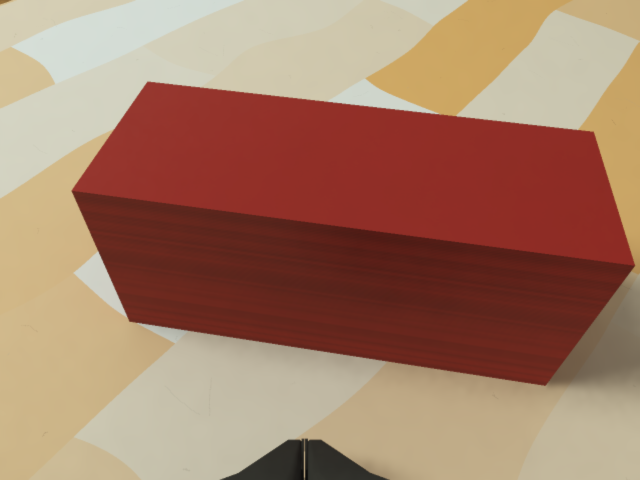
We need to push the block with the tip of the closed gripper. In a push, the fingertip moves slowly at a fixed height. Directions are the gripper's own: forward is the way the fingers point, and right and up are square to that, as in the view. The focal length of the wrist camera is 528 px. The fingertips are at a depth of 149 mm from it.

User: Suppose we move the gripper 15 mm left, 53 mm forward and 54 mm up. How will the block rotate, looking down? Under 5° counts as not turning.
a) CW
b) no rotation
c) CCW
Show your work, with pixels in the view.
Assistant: The push goes from [304, 448] to [267, 246].
In the view, it goes mostly up.
The center of mass is at [345, 233]. Projected to the push's height, it's at [343, 263].
The push's line passes left of the center of mass.
Pushing up, left of the center of mass, turns it clockwise.
Answer: a

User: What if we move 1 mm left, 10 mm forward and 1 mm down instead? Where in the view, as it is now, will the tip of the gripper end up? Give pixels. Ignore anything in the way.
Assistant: [302, 437]

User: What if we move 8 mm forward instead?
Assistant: [304, 436]

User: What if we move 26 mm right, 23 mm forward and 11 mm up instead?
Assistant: [385, 382]

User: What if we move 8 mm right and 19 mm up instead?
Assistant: [334, 382]

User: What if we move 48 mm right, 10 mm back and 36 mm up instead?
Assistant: [491, 329]
